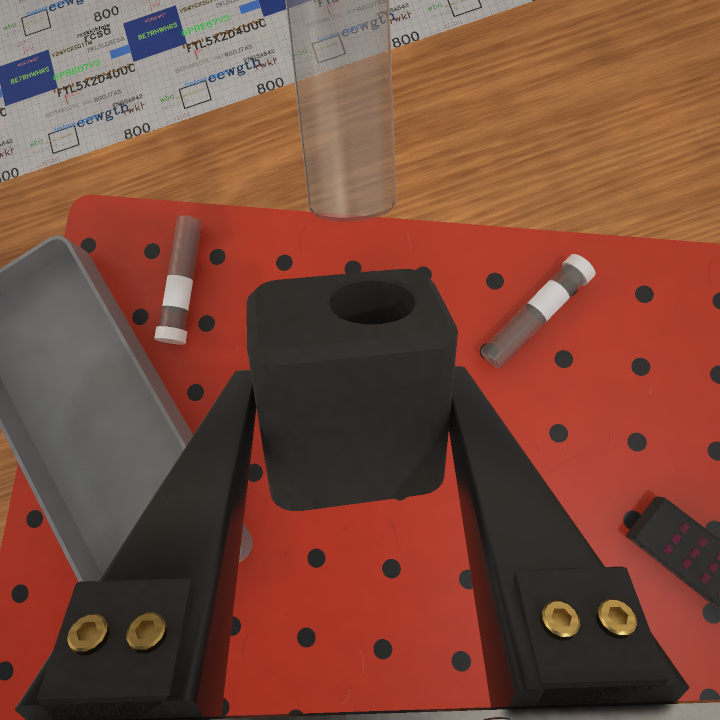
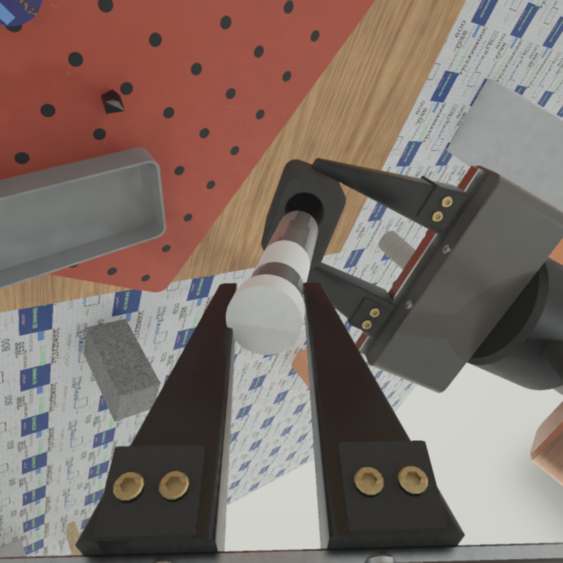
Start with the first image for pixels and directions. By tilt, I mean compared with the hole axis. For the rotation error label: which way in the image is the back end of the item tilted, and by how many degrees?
Left, 2.8°

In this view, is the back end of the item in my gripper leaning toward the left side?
Yes

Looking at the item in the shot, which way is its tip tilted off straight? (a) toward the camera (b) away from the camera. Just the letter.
a

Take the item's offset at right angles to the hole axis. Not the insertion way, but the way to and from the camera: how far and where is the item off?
1 mm too far from the camera

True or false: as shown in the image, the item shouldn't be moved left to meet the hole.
True

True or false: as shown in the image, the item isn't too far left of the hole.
False

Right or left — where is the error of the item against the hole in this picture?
Left
